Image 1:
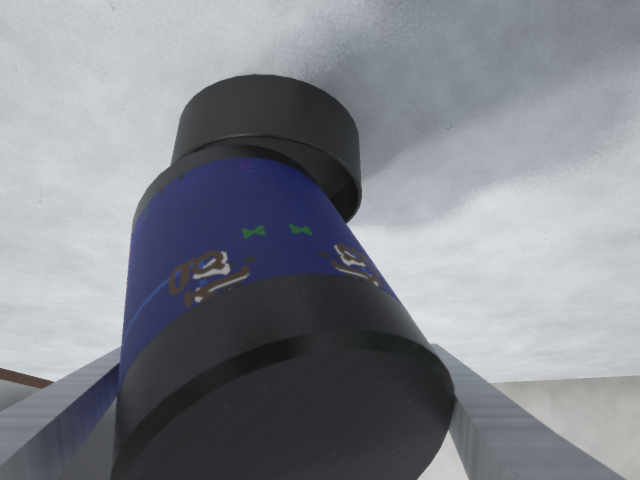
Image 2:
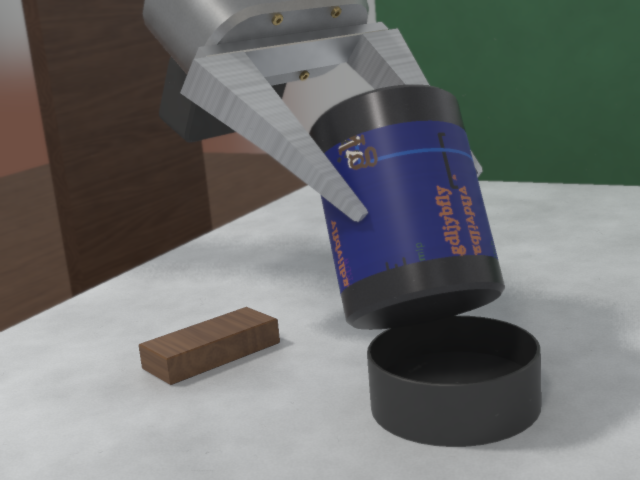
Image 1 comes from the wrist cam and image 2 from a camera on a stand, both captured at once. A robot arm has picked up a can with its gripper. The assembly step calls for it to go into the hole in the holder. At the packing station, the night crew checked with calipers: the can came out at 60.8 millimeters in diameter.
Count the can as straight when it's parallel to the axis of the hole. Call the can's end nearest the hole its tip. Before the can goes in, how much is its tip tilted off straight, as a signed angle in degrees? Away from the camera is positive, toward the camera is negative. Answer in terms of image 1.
+30°
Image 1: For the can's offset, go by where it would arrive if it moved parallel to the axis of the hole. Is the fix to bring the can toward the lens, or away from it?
Away from the lens, 3.8 mm.
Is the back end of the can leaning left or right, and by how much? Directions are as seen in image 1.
Right, 12°
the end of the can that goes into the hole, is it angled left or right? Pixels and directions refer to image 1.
left
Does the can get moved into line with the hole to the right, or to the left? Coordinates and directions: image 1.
right
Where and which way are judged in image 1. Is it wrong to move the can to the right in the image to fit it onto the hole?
No
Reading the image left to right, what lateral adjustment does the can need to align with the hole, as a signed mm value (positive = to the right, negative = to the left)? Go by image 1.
+9.0 mm
